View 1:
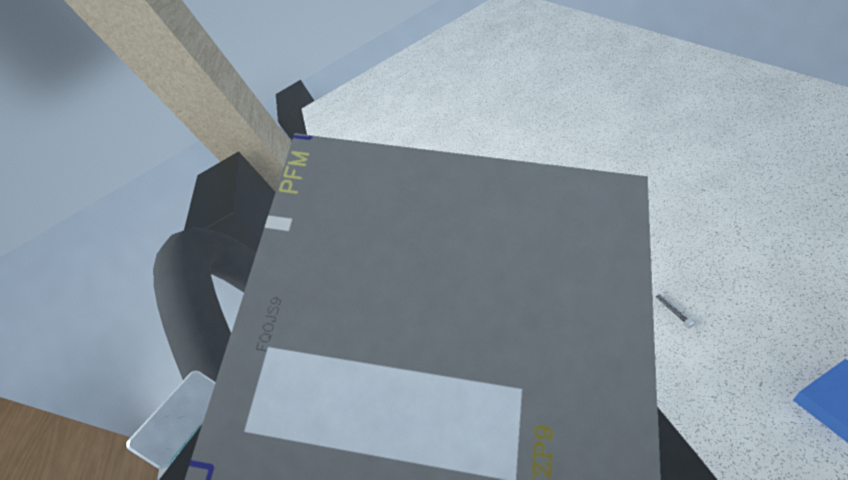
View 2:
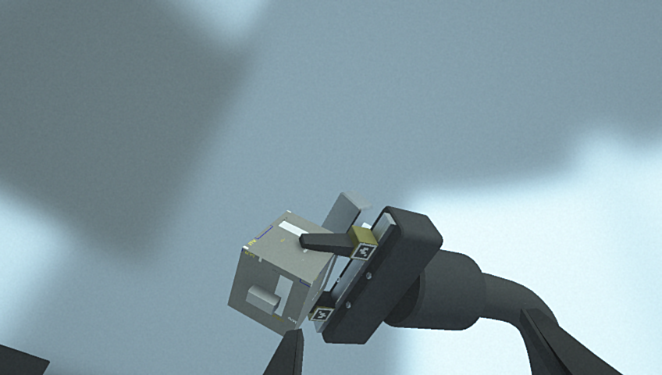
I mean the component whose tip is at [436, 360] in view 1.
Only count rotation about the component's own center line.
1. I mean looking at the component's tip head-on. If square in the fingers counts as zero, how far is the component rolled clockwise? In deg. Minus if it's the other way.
-9
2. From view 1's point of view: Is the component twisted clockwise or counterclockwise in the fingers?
clockwise
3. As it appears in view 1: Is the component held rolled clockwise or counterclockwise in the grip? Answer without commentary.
clockwise
